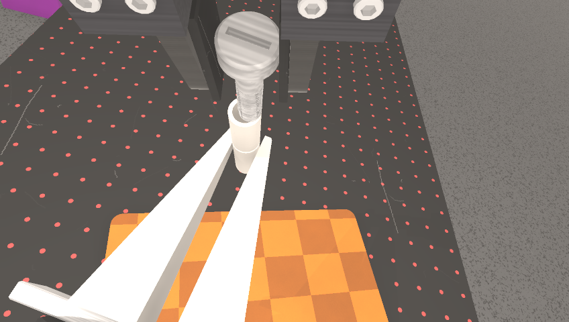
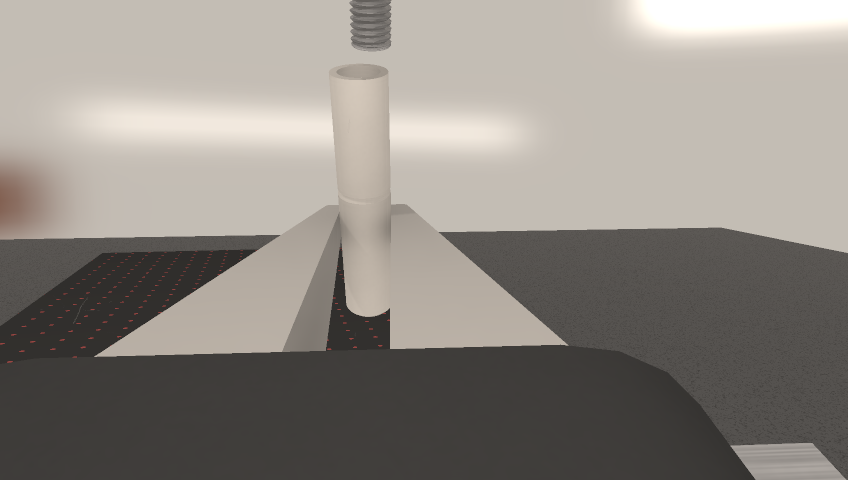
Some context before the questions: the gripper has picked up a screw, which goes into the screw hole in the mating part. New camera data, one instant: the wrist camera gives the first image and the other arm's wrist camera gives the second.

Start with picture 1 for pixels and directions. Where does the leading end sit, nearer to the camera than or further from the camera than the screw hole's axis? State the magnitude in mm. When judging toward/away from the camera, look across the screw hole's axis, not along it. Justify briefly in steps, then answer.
Picture 1: leading end at (250, 111), screw hole at (244, 111)
Picture 2: leading end at (371, 45), screw hole at (358, 71)
Let g be the gap along the axis, d the offset away from picture 1's camera, and s the offset to the right in picture 1
s ≈ 1.9 mm
In picture 1 it looks 0.1 mm out along the axis: 0.45 g + 0.9 d - 0.02 s = 0.1
In picture 2 it looks 4.8 mm out along the axis: 0.96 g + 0.25 d + 0.09 s = 4.8
Solving: g = 5.5 mm, d = -2.6 mm
Final answer: nearer, 2.6 mm
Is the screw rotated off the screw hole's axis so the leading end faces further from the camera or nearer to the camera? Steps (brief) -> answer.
Leading end at (250, 111)
30 mm back along its center line: (249, 65)
If it were straight, that would be at (249, 58)
The difference has a component of 6.7 px nearer to the camera
At about 3.35 px/mm, that's 6.7 / 3.35 = 2.0 mm
Its rear end leans asin(2.0 / 30) = 4° that way, so its leading end points further from the camera
Final answer: further
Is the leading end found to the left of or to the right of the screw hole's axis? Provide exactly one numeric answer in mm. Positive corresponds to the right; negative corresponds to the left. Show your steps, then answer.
Leading end at (250, 111), screw hole at (244, 111)
Gap along the axis ≈ 5.5 mm
Pushed straight in, it lands at (250, 118)
Its miss has a component of 5.3 px to the right
Scale that way ≈ 2.83 px/mm
Offset = 5.3 / 2.83 = 1.9 mm
Final answer: 1.9
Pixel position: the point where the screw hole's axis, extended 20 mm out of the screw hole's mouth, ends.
(243, 81)
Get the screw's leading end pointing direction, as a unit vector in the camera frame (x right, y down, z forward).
[-0.08, 0.25, 0.96]
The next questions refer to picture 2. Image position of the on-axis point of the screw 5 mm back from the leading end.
(370, 18)
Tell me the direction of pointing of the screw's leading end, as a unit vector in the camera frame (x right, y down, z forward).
[-0.04, 0.81, 0.58]
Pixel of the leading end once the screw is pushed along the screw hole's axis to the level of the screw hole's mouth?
(372, 73)
